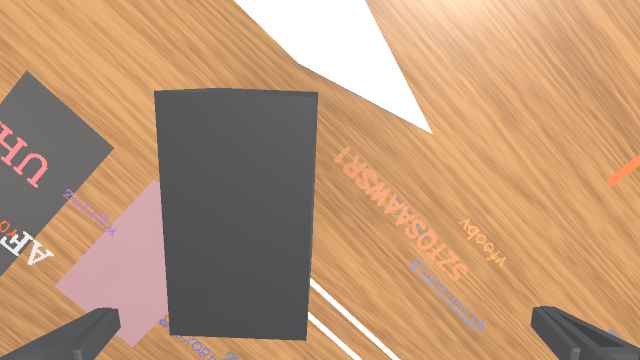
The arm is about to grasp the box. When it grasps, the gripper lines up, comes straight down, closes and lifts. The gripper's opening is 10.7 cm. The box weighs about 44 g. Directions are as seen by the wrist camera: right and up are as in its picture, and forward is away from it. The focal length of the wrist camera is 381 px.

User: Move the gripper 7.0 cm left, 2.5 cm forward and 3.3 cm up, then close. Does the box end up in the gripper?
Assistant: No.

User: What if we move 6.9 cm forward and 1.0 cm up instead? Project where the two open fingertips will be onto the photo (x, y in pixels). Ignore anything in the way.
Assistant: [201, 238] and [444, 237]

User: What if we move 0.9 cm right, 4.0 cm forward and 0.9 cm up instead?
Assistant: [201, 254] and [493, 252]

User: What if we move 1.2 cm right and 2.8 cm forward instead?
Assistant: [200, 287] and [520, 285]
